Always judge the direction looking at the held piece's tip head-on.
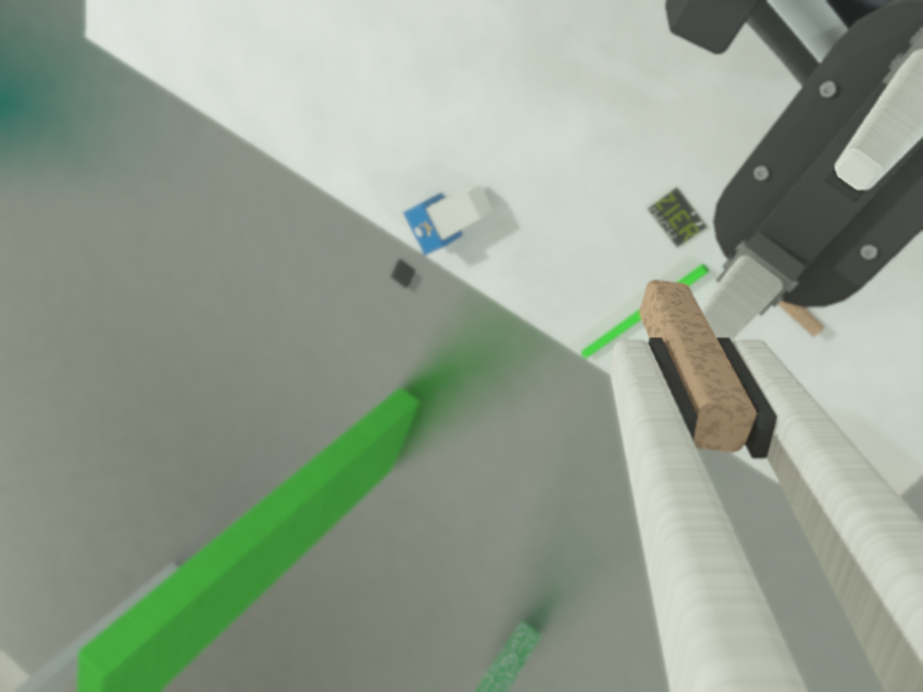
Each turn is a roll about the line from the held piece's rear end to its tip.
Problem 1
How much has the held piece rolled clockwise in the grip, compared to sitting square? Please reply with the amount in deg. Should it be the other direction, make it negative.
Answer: -8
